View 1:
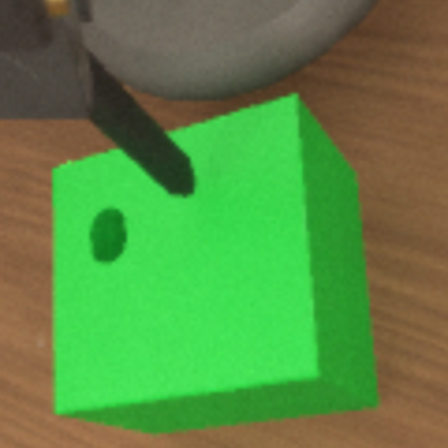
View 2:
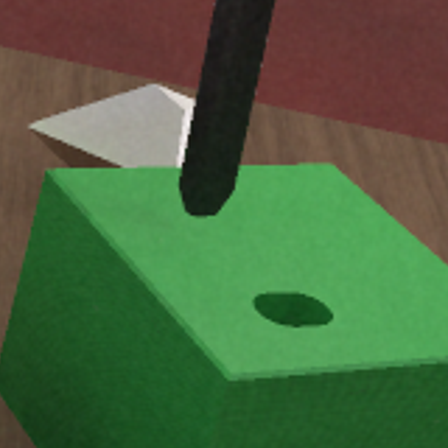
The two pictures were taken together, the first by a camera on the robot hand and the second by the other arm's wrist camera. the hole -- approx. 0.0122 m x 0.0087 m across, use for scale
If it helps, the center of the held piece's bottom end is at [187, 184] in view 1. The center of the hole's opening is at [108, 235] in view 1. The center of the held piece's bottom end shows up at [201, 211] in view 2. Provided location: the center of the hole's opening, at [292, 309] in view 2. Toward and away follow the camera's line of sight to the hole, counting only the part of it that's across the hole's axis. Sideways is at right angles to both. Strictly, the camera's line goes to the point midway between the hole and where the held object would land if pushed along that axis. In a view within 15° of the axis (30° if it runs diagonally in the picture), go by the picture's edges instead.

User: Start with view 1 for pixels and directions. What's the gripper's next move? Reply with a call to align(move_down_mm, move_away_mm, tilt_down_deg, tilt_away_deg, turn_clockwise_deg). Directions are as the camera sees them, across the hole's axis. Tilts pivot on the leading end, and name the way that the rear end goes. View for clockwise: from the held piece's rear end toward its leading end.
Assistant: align(17.1, 12.8, 4, -1, -2)
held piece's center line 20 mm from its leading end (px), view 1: [136, 133]
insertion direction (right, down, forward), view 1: [0.47, 0.17, 0.87]
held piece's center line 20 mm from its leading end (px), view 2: [227, 88]
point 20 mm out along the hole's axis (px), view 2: [333, 185]
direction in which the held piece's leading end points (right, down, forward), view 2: [-0.14, 0.89, 0.43]
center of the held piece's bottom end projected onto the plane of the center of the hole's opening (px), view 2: [194, 234]
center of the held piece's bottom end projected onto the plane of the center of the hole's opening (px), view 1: [197, 191]

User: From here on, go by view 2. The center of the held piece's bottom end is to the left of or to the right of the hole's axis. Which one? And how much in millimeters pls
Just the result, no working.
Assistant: 16.7 mm left

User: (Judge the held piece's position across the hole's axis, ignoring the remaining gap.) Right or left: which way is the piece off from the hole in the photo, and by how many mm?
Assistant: Left, 16.7 mm
